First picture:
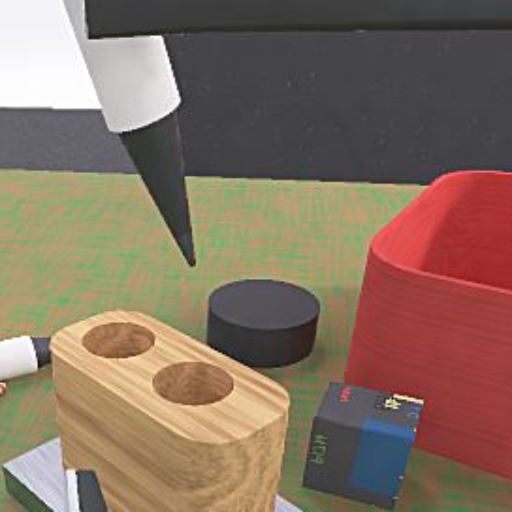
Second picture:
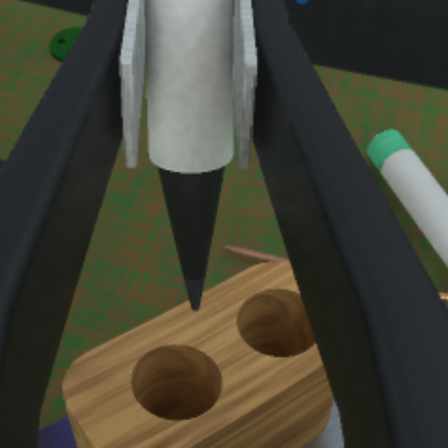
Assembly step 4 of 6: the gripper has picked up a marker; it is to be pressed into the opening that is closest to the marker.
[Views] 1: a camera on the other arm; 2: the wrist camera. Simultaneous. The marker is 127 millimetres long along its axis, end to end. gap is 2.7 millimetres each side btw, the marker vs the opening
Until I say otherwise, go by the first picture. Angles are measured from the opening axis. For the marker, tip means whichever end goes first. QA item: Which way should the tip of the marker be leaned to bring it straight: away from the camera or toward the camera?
The tip should be leaned 5° toward the camera.

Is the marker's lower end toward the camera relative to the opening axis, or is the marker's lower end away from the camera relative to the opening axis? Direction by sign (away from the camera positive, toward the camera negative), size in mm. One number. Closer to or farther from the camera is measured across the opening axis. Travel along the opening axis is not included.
4.2

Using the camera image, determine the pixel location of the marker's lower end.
[192, 265]

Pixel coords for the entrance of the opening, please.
[192, 382]

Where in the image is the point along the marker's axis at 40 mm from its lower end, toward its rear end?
[136, 91]

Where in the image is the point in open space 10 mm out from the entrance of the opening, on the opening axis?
[194, 348]

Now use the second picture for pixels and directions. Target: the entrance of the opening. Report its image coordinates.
[176, 381]

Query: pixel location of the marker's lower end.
[195, 309]

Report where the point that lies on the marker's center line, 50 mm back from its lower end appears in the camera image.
[189, 81]

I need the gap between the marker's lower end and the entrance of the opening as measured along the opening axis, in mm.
29.9 mm

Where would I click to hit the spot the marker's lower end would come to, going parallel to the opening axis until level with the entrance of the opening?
[195, 380]

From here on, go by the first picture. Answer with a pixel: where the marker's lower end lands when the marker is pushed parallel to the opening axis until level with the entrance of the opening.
[188, 373]

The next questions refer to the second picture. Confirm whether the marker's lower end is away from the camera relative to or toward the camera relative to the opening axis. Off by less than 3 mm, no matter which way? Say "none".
none

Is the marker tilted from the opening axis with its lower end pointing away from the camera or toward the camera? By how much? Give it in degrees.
toward, 19°

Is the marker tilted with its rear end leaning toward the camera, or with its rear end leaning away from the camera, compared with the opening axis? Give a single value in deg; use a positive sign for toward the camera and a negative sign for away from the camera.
-19
